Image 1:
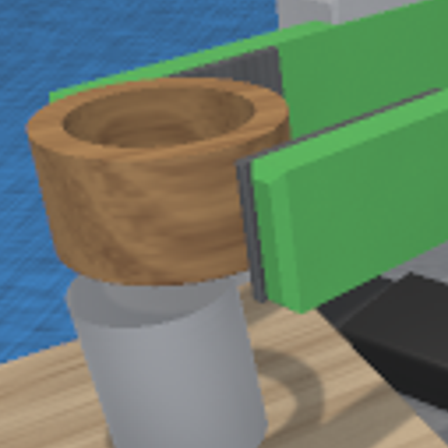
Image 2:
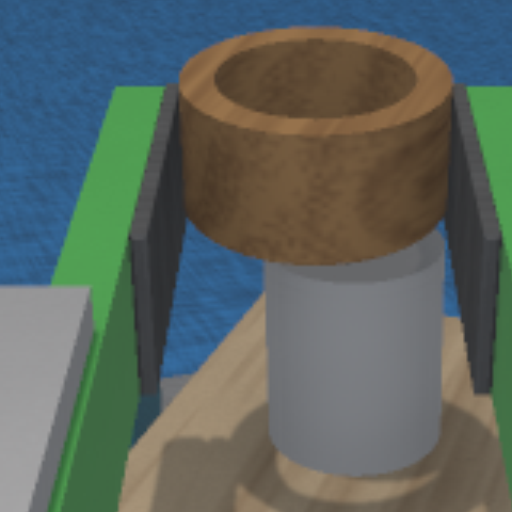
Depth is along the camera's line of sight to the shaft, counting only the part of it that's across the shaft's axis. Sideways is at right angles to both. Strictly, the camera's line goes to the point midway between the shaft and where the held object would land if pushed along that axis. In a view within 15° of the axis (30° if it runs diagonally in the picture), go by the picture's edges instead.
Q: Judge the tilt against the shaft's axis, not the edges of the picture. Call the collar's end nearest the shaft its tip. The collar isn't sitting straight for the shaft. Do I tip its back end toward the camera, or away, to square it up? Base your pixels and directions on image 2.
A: Away
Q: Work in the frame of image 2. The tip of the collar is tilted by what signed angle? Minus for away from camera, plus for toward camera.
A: -5°
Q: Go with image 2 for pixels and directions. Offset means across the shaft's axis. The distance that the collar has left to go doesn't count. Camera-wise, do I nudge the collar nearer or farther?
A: farther
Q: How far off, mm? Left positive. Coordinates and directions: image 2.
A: 5.2 mm
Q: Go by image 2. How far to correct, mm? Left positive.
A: -5.2 mm
